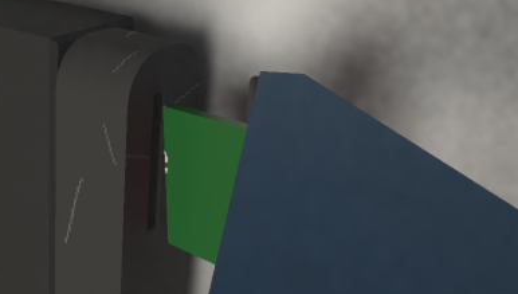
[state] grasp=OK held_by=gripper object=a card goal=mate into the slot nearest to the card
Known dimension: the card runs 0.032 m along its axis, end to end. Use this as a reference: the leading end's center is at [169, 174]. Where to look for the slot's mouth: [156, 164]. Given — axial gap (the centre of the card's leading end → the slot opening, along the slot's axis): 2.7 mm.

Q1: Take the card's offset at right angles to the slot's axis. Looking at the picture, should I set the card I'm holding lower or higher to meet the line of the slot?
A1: higher
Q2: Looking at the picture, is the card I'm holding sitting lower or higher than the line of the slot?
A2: lower
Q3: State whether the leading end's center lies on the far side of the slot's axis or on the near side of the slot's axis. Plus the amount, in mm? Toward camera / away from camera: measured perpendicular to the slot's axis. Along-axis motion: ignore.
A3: 0 mm
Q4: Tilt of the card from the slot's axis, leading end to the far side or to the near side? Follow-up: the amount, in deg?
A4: 16° to the far side
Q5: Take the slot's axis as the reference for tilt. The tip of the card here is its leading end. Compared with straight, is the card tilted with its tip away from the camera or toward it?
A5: It's tilted with its tip away from the camera.
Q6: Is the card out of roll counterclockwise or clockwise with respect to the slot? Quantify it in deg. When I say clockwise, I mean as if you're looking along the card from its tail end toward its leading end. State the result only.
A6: 1° counterclockwise
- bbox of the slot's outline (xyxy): [148, 92, 164, 232]
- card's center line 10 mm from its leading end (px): [212, 190]
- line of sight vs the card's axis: 46°
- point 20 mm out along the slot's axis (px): [263, 198]
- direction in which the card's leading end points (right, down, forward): [-0.69, -0.17, 0.70]
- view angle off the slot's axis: 60°
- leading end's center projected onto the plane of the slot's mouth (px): [155, 169]
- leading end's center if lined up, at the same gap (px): [169, 168]
